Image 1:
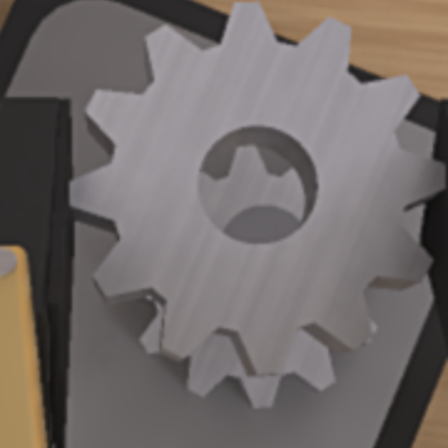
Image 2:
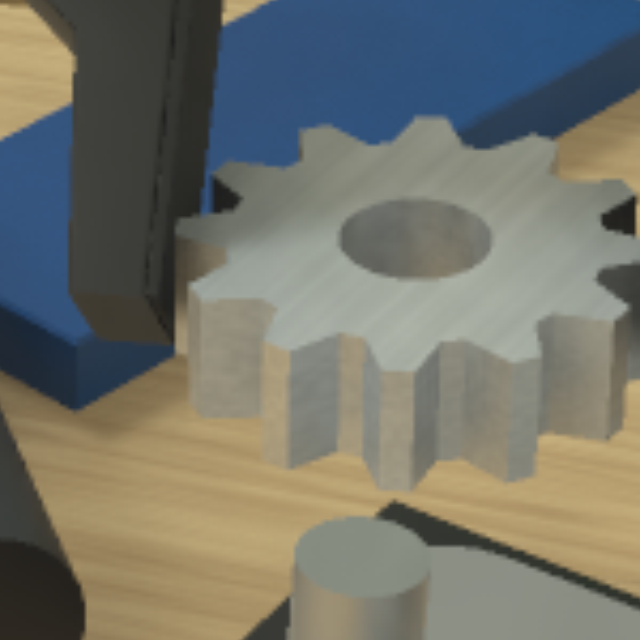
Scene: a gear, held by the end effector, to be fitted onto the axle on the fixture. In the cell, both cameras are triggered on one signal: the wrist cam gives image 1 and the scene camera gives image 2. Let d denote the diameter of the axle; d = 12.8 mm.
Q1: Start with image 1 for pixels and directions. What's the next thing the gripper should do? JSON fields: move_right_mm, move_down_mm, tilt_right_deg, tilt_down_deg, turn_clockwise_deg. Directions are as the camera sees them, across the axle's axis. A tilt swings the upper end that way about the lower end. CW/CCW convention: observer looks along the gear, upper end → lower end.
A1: {"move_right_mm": 3.2, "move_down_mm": 3.3, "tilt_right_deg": -3, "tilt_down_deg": 0, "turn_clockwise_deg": 0}
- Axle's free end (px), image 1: x=265, y=250
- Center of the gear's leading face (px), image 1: x=248, y=200
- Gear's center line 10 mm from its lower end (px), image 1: x=256, y=187
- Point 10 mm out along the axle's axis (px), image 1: x=268, y=242
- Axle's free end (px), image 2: x=362, y=556
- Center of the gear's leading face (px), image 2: x=412, y=356
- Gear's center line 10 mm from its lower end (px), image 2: x=414, y=261
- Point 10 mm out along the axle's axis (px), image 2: x=370, y=468
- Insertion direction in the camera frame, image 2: [-0.01, 0.81, 0.59]
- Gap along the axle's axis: 25.0 mm
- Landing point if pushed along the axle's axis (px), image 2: x=392, y=581
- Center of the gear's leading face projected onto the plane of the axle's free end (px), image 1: x=241, y=227
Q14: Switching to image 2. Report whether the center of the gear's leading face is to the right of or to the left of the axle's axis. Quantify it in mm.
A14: 2.9 mm right
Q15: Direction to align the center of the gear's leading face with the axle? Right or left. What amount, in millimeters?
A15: 2.9 mm left
